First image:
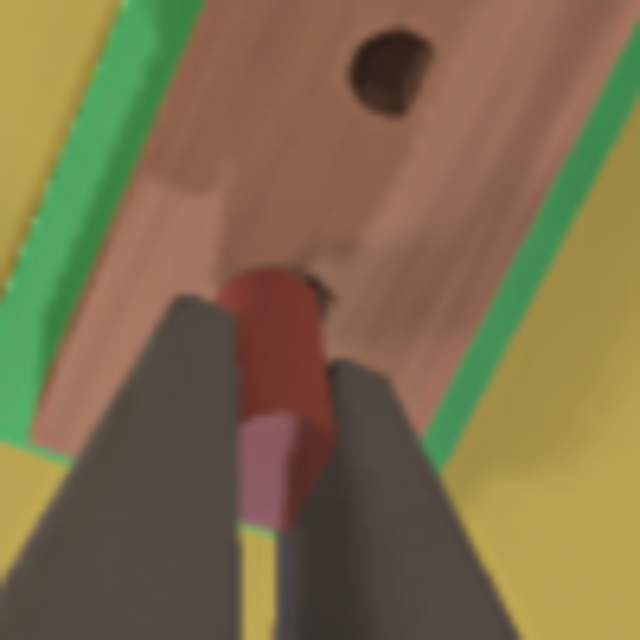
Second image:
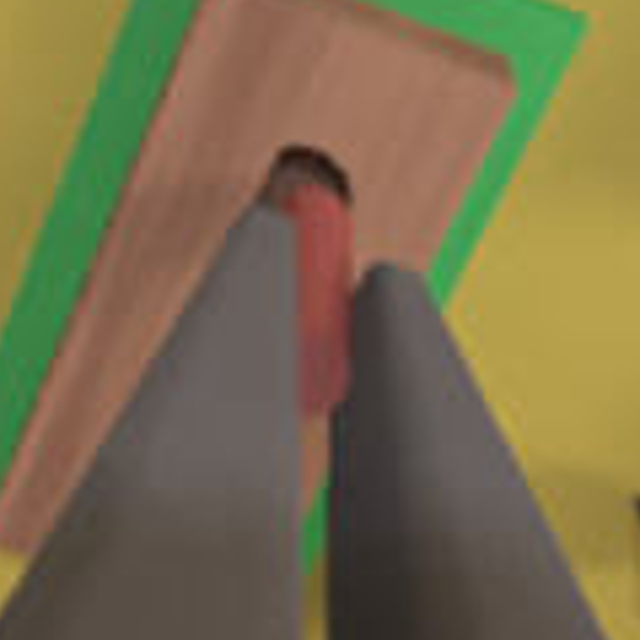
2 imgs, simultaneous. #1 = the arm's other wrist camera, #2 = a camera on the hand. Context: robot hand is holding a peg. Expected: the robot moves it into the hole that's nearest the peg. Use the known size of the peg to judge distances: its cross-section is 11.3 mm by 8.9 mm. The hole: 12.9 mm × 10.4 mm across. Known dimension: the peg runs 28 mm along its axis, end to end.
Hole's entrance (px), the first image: [277, 324]
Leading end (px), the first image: [266, 320]
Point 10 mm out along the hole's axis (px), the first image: [278, 374]
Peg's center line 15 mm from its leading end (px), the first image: [272, 395]
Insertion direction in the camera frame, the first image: [0.00, -0.36, 0.93]
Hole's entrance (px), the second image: [295, 197]
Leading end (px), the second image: [304, 229]
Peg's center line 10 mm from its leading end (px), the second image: [301, 274]
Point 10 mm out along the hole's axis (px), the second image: [294, 239]
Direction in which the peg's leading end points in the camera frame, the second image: [0.03, -0.40, 0.92]
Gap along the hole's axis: 3.5 mm
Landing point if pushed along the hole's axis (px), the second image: [305, 214]
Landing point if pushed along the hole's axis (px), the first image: [266, 304]
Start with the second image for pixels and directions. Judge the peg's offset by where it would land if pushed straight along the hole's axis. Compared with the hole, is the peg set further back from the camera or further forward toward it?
Further back
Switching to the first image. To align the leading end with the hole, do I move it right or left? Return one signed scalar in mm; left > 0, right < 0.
-1.1
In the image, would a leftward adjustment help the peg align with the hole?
No
